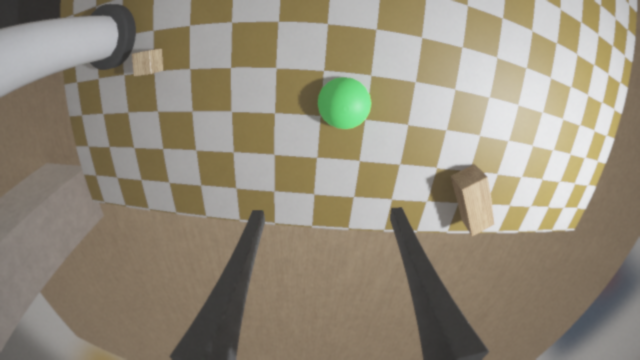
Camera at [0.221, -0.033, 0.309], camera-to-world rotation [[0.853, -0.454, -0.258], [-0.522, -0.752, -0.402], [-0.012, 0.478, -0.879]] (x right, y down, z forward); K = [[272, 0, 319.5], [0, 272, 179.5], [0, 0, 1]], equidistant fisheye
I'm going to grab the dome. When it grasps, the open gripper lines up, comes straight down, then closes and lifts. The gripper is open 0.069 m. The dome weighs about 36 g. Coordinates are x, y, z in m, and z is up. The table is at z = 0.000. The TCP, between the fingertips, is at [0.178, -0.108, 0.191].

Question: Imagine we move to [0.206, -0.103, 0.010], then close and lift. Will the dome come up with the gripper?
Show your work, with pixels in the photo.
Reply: Open fingertips: [313, 105] and [375, 104]
Their height above the table: 0.010 m
Way in: clear.
The fingers overlap it by 0.020 m from their tips.
Width at the pads: 0.057 m
Once gripped, the pads press on it about 20° from head-on.
Weight: about 36 g
Center of mass: [345, 105], 0.000 m horizontally from the middle of where it's gripped
The pads can hold that.
Answer: Yes.
